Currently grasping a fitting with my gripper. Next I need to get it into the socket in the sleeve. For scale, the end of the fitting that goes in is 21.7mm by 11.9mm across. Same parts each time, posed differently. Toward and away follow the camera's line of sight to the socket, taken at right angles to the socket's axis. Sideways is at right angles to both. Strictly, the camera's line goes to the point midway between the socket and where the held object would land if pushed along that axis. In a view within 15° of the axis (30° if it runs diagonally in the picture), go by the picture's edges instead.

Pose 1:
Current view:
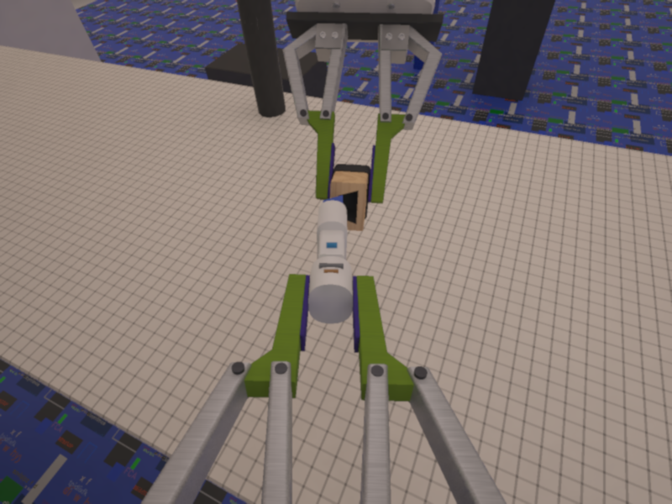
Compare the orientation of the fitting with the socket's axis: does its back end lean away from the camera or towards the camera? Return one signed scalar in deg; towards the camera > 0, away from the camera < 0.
-8
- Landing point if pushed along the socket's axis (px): [333, 207]
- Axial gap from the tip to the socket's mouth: 3.6 mm

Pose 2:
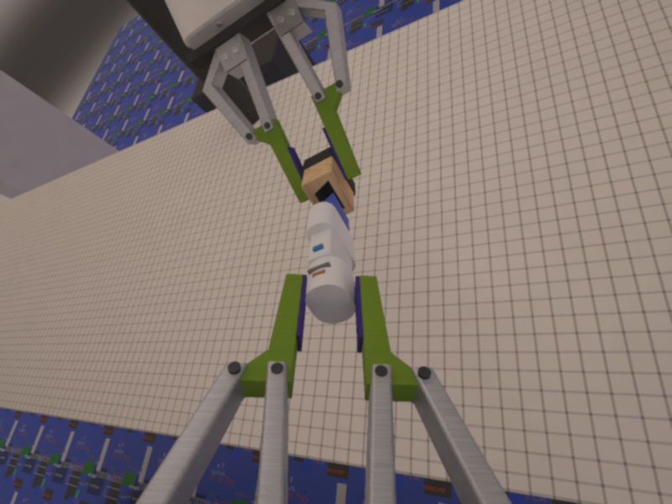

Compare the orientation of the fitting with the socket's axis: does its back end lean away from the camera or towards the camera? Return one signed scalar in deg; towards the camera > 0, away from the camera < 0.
-1
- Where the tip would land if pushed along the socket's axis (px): [332, 203]
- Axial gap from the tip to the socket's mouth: 8.0 mm

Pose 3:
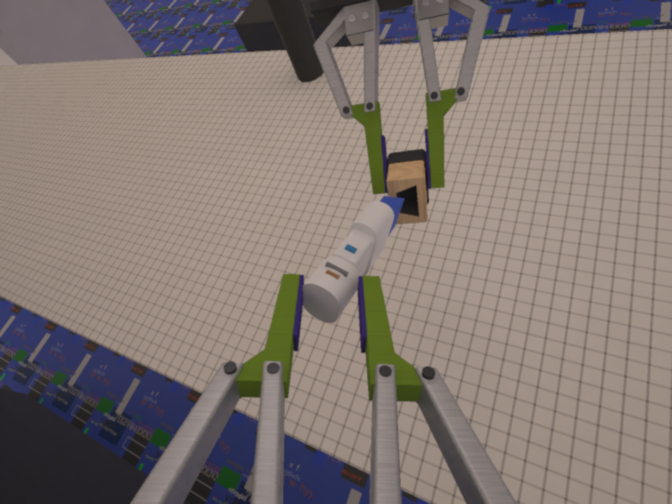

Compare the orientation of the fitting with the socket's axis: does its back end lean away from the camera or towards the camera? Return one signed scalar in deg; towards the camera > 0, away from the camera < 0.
-3
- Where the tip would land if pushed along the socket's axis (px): [391, 198]
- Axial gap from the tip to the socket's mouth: 10.7 mm

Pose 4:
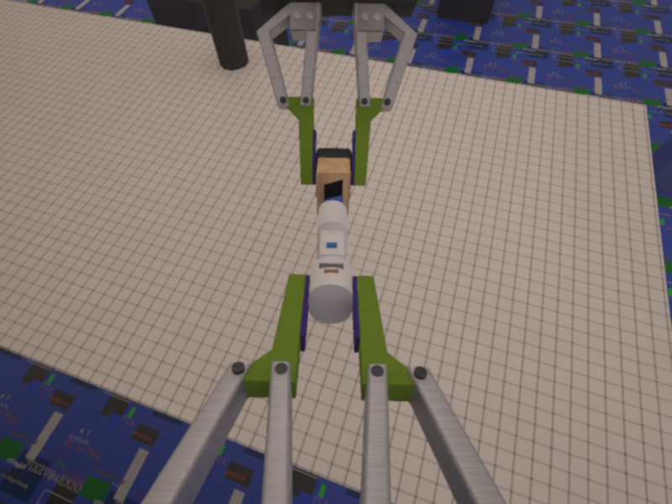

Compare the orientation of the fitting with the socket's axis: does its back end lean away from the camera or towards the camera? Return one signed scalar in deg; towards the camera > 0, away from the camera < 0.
0
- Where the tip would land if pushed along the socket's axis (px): [333, 194]
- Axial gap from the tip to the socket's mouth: 19.5 mm

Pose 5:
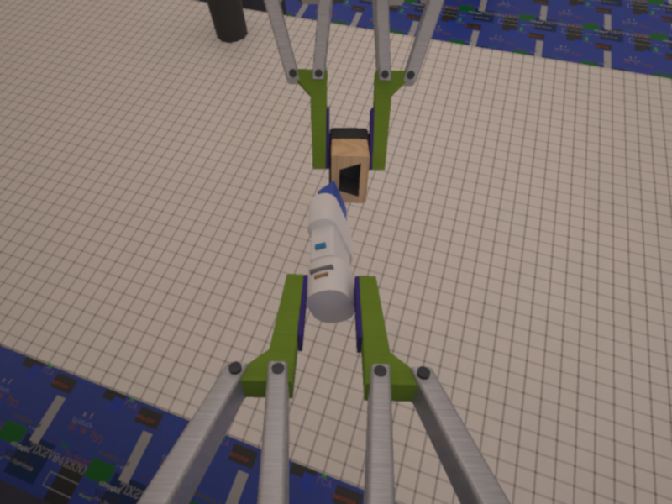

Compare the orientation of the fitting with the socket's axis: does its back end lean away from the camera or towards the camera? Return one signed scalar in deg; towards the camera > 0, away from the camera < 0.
-5
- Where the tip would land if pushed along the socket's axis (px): [331, 194]
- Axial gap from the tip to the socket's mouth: 2.7 mm

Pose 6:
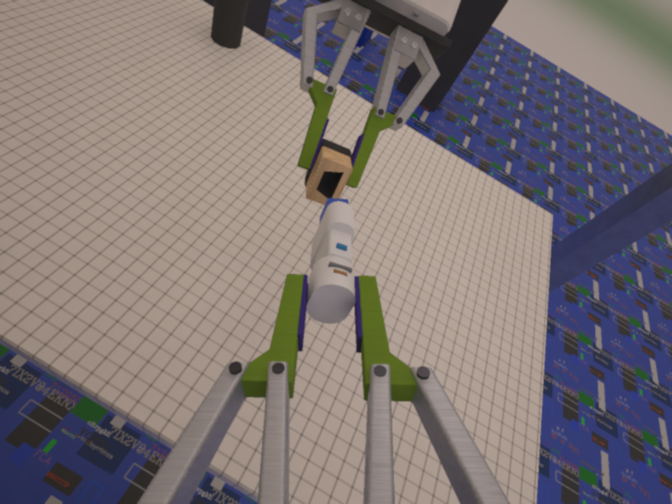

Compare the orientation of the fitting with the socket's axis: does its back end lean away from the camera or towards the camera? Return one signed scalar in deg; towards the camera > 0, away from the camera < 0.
-4
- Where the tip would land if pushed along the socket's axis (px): [331, 191]
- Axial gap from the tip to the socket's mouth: 27.5 mm

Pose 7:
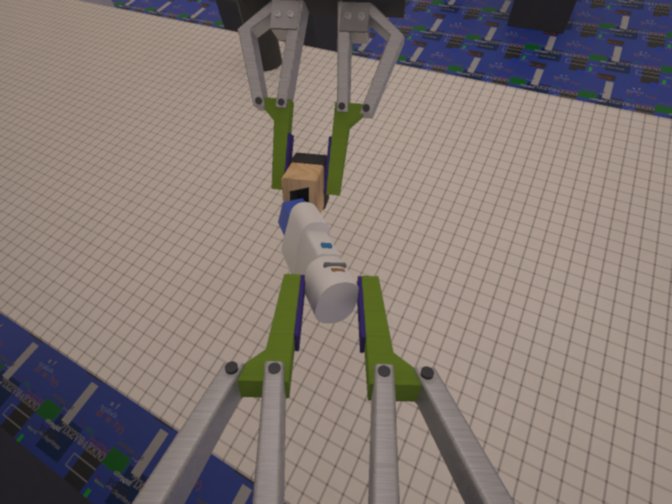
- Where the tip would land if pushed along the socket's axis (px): [292, 205]
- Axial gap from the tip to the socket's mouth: 9.4 mm

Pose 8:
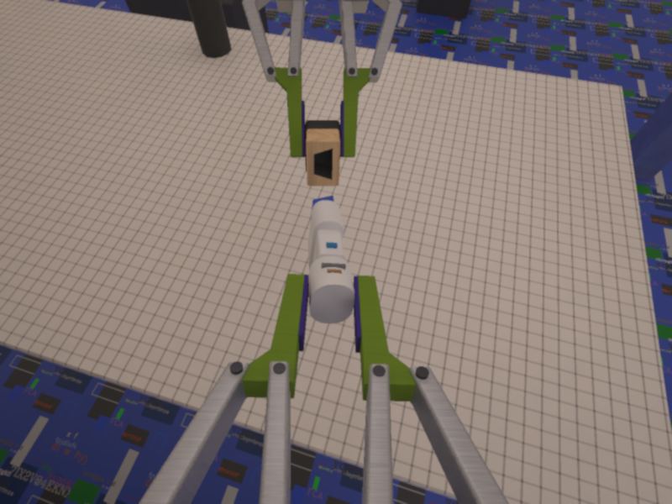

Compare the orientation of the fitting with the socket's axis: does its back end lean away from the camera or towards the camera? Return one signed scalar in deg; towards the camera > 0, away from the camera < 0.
0
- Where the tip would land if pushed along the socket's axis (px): [320, 185]
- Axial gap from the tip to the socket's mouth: 32.4 mm
